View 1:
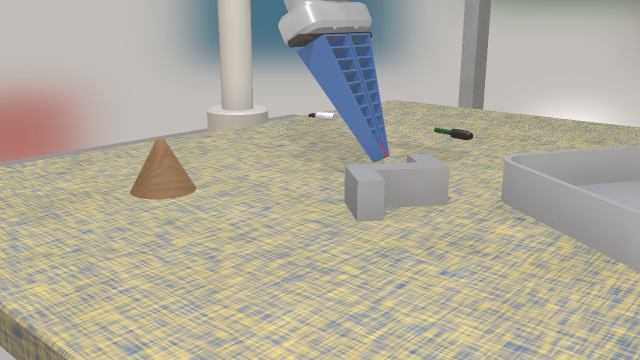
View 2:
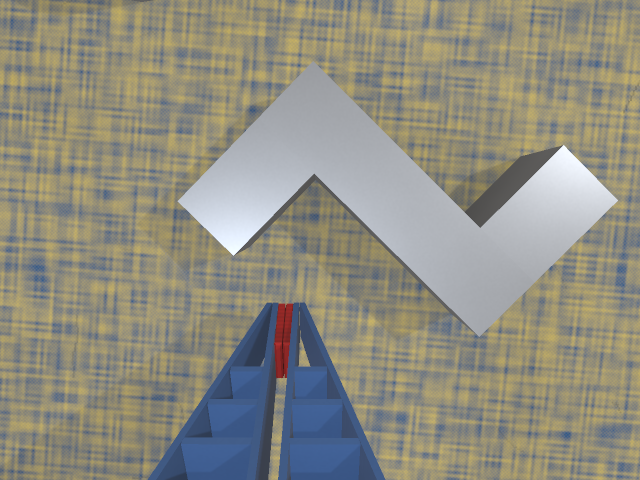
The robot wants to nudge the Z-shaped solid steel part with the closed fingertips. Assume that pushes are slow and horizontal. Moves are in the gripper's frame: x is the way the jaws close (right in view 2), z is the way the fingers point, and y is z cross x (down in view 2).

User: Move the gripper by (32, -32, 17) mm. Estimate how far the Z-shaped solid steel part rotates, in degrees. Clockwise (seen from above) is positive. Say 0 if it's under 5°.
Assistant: 0

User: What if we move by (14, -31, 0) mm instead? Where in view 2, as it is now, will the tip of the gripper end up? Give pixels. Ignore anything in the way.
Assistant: (338, 222)

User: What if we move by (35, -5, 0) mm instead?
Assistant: (411, 305)

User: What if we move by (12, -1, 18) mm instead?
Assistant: (328, 279)

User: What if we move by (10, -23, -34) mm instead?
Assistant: (322, 335)

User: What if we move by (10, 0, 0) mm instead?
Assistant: (322, 319)

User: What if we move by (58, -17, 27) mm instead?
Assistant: (479, 219)
